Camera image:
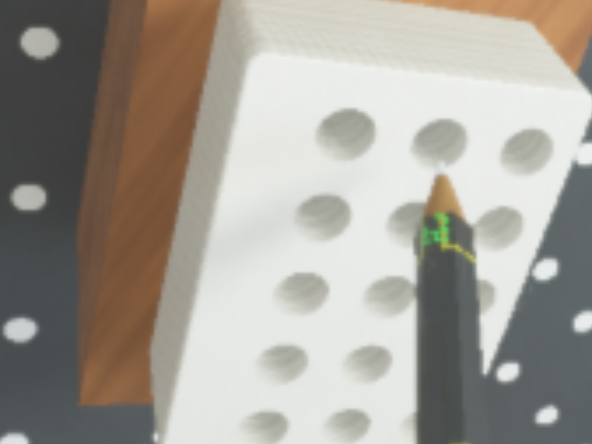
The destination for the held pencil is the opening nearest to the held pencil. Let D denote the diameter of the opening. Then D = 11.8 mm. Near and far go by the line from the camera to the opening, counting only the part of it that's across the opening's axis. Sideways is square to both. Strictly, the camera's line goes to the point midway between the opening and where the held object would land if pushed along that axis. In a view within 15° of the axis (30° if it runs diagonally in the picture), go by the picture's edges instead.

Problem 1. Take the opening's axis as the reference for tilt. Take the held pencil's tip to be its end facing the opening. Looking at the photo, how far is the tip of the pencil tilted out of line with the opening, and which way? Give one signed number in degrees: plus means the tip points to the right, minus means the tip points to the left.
17°
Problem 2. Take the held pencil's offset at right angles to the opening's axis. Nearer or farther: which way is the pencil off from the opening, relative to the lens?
Nearer
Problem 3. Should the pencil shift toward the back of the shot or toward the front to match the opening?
Toward the back
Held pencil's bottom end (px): (441, 163)
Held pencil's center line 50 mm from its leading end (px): (449, 390)
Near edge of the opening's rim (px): (428, 123)
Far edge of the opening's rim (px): (450, 165)
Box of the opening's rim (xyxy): [410, 118, 468, 170]
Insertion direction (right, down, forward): [-0.29, -0.52, 0.81]
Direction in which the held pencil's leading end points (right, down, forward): [-0.02, -0.64, 0.77]
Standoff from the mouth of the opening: 9 mm
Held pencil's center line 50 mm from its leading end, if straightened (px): (541, 352)
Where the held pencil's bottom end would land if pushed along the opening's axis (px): (427, 137)
